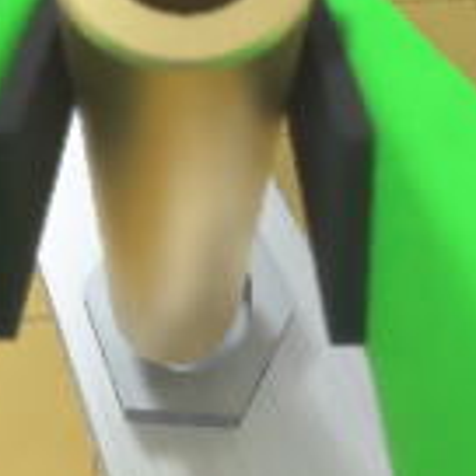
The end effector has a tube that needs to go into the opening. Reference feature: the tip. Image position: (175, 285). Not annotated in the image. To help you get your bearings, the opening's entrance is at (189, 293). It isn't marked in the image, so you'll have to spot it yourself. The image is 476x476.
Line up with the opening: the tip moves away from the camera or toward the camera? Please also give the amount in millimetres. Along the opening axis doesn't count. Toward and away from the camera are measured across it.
away, 1.8 mm
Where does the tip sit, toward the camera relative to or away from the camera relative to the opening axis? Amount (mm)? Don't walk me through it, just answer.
toward, 1.8 mm
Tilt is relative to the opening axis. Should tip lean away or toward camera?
toward
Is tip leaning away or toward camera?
away
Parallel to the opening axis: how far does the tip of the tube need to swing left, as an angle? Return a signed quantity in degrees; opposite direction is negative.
0
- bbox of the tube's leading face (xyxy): [109, 212, 240, 366]
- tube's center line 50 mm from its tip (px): (179, 161)
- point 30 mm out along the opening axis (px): (194, 219)
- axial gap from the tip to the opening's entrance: 9.6 mm
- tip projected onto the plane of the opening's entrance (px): (175, 306)
